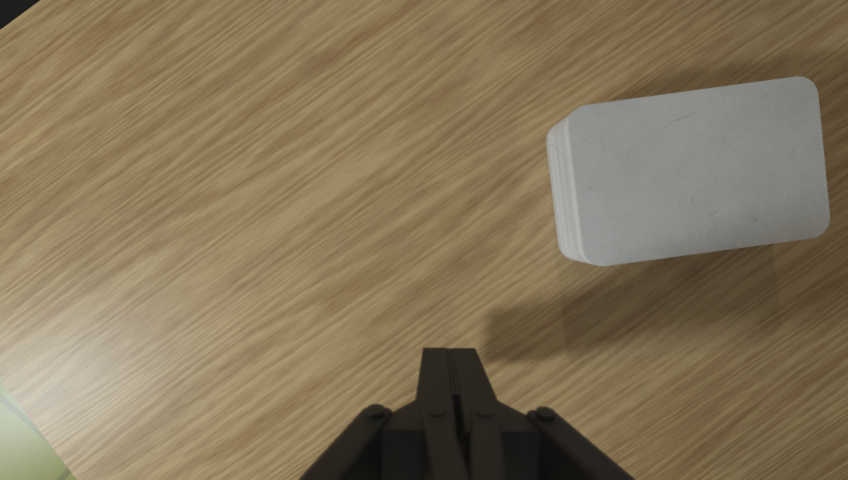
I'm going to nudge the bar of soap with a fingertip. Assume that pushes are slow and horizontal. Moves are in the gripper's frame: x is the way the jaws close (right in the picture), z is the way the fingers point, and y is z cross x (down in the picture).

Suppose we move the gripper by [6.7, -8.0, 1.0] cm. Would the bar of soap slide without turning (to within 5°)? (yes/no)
no

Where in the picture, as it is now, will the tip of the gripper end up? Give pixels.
[643, 148]

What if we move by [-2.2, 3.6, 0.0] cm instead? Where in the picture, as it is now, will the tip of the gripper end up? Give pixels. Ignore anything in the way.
[387, 461]

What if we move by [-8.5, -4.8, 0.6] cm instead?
[210, 232]

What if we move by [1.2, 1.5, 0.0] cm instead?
[481, 410]

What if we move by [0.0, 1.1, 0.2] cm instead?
[447, 396]
